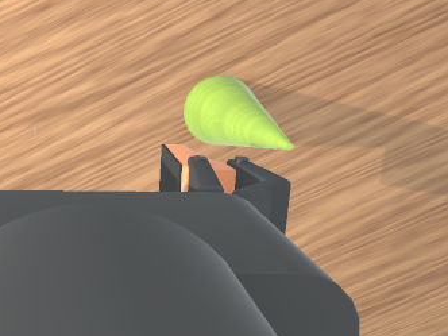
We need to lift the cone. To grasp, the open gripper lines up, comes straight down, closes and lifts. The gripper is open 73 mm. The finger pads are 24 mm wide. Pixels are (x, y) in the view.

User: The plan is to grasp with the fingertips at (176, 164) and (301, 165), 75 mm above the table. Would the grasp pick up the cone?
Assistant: No
